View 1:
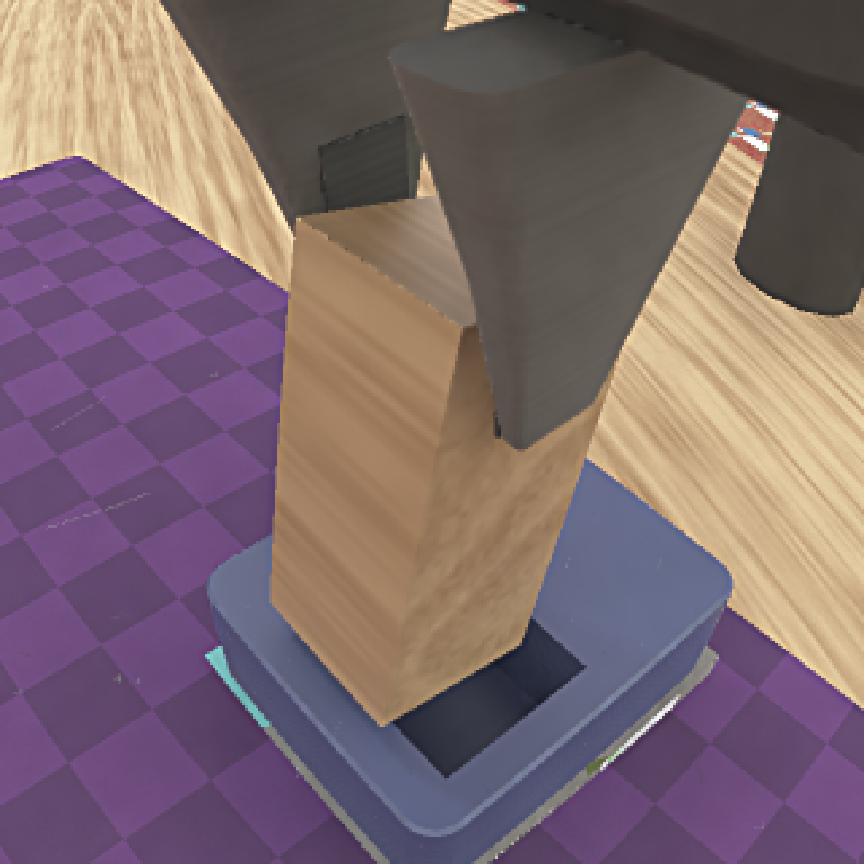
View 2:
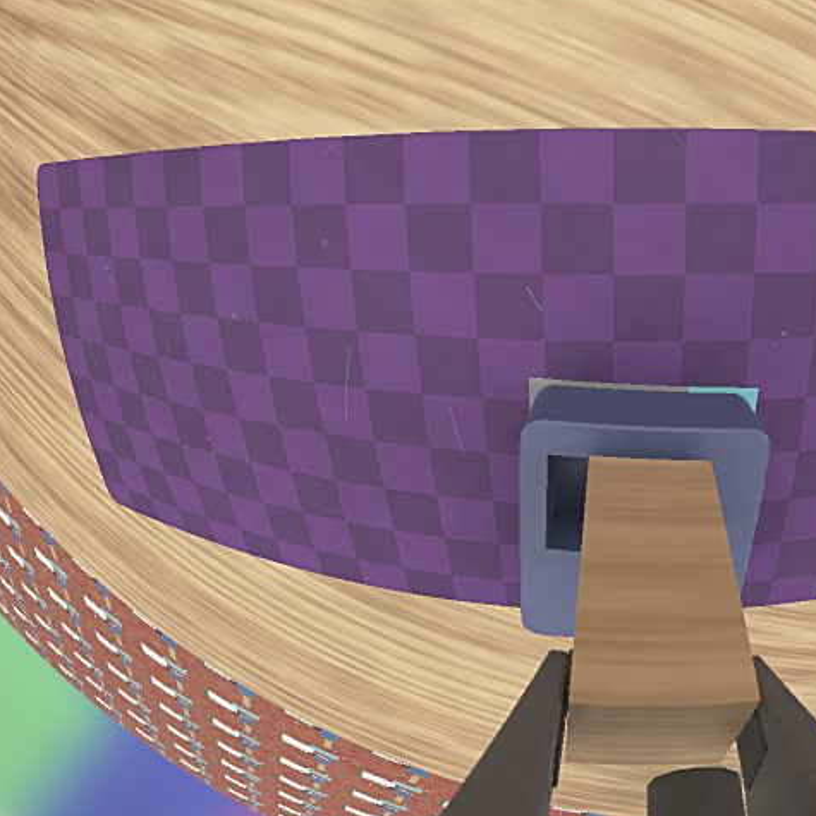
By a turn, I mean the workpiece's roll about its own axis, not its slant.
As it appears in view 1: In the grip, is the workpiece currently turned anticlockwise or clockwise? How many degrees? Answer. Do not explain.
0 degrees
